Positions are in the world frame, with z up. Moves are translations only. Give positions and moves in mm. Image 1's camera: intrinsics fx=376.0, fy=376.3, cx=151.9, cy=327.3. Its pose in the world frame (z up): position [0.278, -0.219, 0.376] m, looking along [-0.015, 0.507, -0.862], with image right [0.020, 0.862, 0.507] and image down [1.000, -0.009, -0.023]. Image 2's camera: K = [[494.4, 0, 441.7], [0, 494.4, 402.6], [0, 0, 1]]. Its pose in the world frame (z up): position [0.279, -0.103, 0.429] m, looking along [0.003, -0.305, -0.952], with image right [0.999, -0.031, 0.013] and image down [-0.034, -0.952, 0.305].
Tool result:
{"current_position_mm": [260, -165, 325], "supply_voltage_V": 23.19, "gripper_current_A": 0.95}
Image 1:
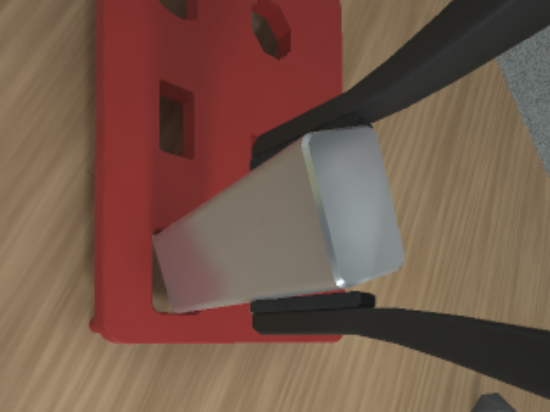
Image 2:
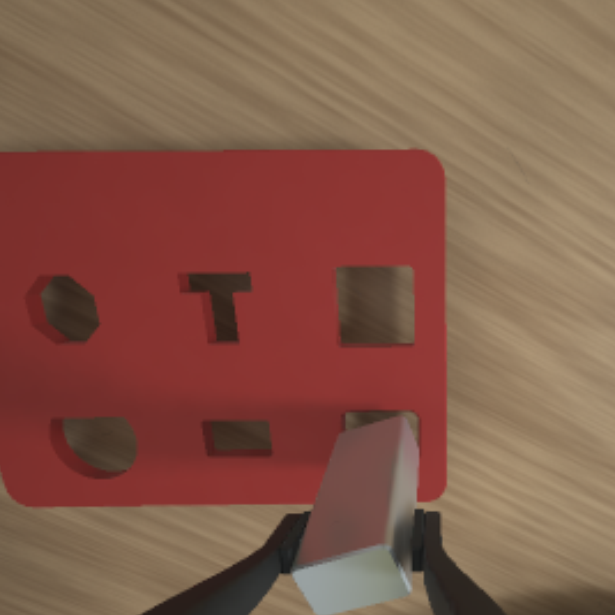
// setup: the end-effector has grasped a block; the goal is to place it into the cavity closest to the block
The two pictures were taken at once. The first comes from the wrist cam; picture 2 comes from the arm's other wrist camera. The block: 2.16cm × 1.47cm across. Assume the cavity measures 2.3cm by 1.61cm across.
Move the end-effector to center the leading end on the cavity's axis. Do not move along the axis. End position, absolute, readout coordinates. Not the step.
[260, -165, 325]
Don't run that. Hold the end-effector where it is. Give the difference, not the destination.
[0, 0, 0]
